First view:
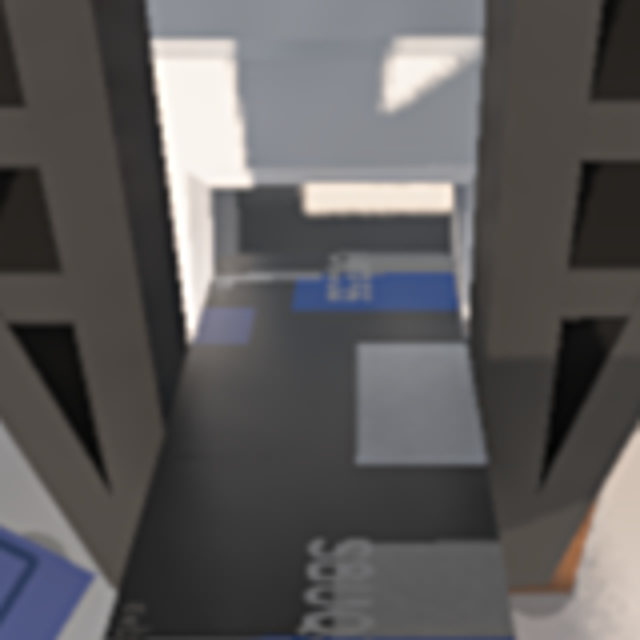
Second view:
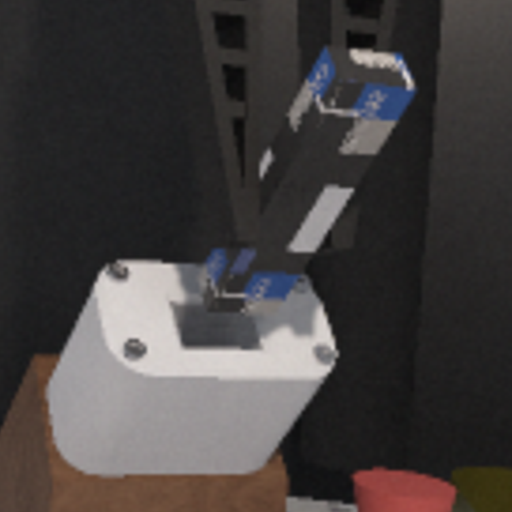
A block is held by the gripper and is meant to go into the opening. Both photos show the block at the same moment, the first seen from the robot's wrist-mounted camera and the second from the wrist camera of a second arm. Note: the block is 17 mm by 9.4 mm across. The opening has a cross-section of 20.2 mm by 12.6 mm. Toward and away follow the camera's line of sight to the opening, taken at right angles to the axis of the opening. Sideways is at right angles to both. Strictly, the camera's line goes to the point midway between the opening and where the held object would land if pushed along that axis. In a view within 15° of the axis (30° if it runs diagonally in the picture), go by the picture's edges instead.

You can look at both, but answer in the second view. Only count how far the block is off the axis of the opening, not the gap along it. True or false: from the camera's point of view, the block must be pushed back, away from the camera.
True

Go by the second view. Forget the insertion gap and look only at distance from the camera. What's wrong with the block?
Too close to the camera.
